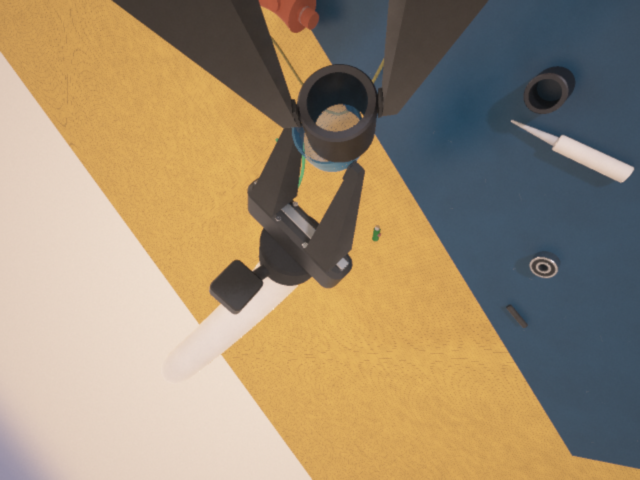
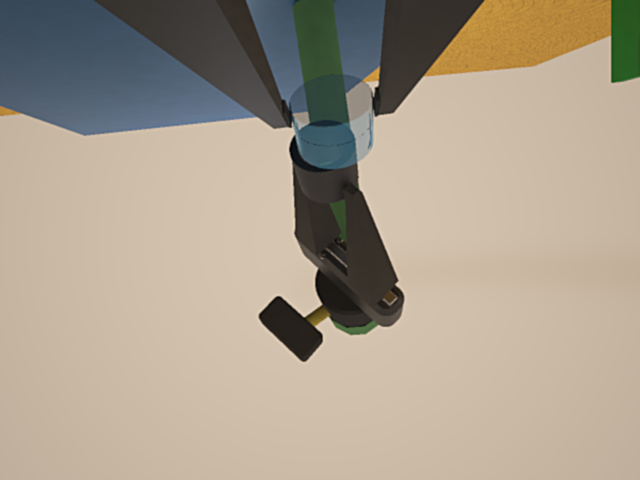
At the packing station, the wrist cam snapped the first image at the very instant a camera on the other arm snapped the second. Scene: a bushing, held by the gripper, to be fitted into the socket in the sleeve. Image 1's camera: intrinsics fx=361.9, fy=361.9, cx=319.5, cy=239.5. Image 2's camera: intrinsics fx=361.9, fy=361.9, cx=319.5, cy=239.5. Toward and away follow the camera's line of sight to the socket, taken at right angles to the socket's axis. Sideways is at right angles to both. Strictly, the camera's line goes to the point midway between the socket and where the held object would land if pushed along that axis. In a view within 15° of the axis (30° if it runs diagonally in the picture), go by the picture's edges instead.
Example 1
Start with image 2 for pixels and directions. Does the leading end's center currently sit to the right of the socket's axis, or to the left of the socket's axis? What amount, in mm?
7 mm left

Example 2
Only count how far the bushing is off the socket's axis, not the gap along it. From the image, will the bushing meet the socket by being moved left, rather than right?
No

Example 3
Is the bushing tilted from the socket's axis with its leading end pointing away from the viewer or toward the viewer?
toward

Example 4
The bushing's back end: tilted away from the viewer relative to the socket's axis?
yes

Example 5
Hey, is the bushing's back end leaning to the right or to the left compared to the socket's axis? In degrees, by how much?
2° right

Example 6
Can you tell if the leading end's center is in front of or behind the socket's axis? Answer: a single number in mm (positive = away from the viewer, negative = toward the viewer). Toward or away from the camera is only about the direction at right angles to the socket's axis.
4

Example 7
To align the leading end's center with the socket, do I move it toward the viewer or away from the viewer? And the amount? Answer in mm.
4 mm toward
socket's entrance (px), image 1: (326, 127)
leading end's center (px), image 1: (340, 129)
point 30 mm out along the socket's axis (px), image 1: (316, 107)
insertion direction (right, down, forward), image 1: [0.17, -0.01, 0.98]
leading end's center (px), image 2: (322, 145)
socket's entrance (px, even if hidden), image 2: (335, 141)
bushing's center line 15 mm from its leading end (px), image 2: (325, 163)
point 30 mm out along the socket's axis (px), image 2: (340, 182)
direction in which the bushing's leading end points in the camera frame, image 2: [-0.15, -0.45, -0.88]
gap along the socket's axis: 4 mm
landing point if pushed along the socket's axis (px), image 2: (320, 138)
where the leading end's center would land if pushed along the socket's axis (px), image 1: (341, 131)

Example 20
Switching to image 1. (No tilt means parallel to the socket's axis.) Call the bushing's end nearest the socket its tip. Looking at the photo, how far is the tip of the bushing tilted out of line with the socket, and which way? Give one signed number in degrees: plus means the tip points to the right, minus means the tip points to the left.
-6°

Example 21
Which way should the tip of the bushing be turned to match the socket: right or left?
Right
